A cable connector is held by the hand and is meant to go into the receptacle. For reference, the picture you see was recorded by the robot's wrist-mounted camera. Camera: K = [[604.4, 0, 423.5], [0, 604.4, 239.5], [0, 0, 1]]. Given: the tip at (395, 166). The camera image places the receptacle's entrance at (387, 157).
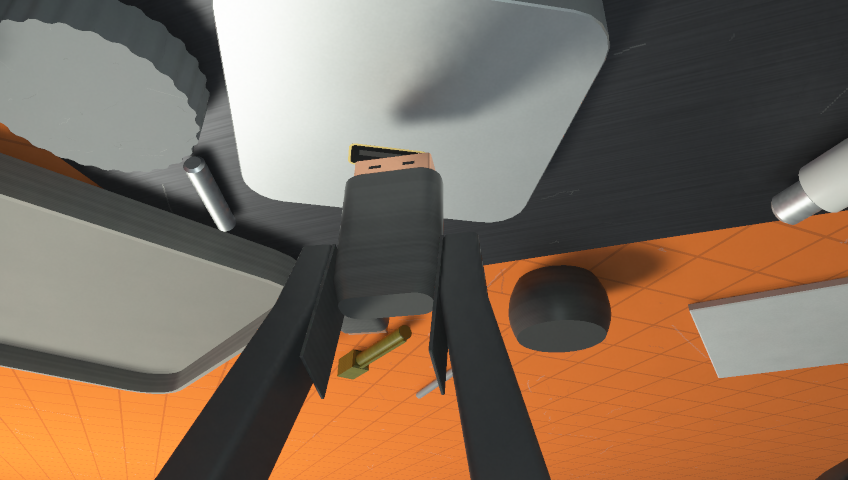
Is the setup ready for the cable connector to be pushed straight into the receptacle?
Not yet. Swing the cable connector's tail end 5° farther from the camera, pivoting on its tip. Turn it 21° clockwise, as seen from its tail end. Shift the cable connector 2.3 mm left and 10.1 mm farther from the camera. Then slide it straight in.
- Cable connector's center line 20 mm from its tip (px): (391, 229)
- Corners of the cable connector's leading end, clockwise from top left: (354, 161), (430, 151), (435, 171), (362, 180)
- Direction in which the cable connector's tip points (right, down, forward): [0.02, -0.81, 0.58]
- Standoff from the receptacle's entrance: 10.4 mm
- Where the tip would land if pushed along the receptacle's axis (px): (397, 134)
